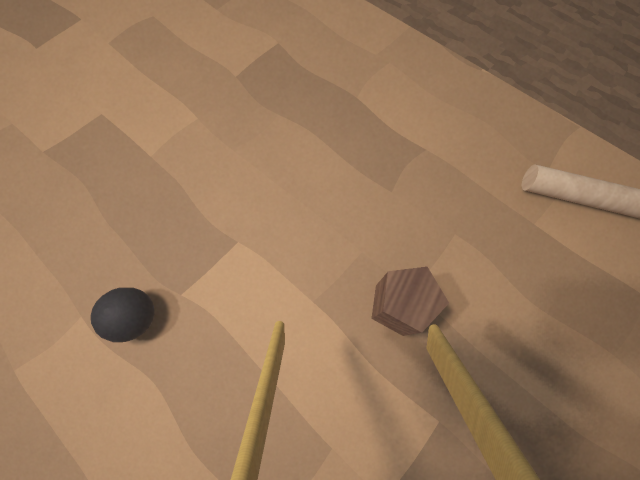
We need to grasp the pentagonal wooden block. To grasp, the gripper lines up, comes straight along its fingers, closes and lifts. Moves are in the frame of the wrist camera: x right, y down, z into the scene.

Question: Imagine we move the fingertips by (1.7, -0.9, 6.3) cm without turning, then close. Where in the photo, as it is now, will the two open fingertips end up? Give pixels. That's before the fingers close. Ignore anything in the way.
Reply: (326, 284) and (418, 286)

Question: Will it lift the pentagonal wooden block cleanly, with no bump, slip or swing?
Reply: No

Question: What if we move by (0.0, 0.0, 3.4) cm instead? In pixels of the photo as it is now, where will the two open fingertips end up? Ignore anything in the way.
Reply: (292, 312) and (402, 314)

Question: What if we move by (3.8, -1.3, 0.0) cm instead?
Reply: (387, 299) and (529, 302)

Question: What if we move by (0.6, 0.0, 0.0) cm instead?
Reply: (299, 333) and (441, 336)

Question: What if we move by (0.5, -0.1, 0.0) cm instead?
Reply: (298, 331) and (440, 334)
